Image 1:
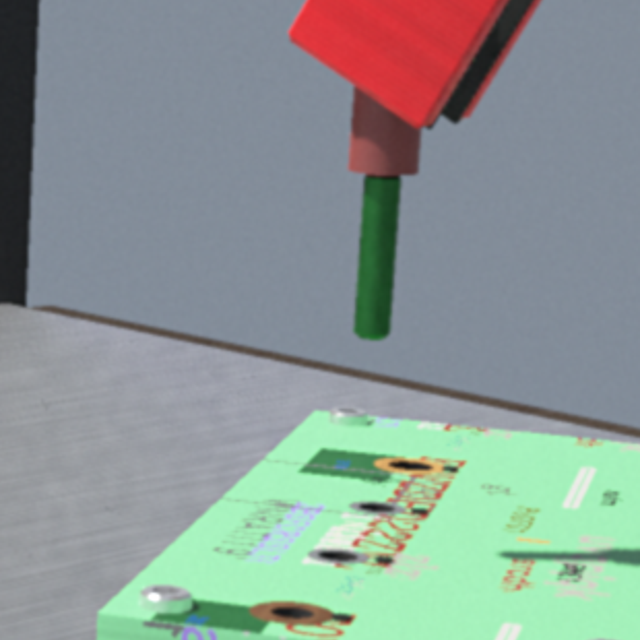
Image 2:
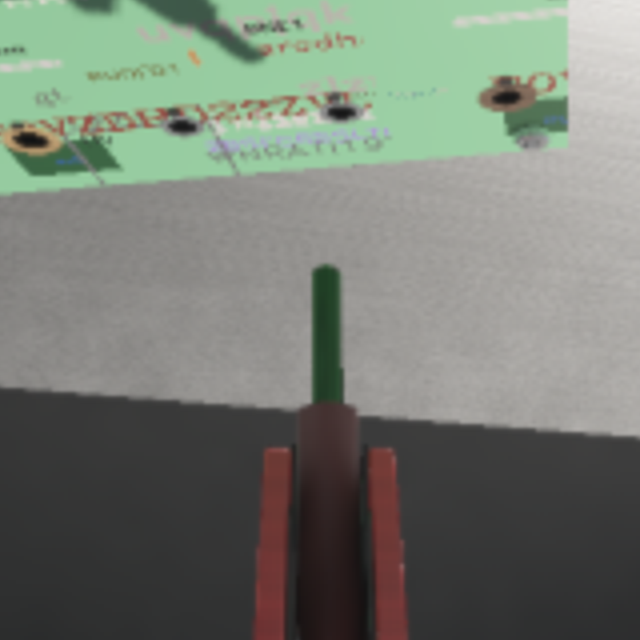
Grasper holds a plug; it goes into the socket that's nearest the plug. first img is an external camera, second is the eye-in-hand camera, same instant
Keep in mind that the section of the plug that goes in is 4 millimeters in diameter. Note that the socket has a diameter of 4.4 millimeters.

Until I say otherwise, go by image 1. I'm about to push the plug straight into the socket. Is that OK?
No. Shift the plug 1.9 mm left and 1.8 mm toward the camera. Then guide it straight in.
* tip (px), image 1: (371, 337)
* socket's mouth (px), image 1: (338, 556)
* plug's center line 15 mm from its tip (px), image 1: (381, 199)
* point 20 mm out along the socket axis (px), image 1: (350, 376)
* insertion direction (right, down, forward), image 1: [-0.04, 0.97, 0.22]
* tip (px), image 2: (326, 268)
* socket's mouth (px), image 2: (341, 112)
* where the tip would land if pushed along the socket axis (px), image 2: (325, 108)
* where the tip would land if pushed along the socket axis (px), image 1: (355, 553)
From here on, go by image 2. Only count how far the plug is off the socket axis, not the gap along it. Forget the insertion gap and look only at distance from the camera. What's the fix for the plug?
Move it away from the camera.
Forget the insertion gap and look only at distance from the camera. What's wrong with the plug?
Too close to the camera.
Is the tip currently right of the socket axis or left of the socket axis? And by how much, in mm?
2.3 mm left
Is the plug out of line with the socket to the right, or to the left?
left
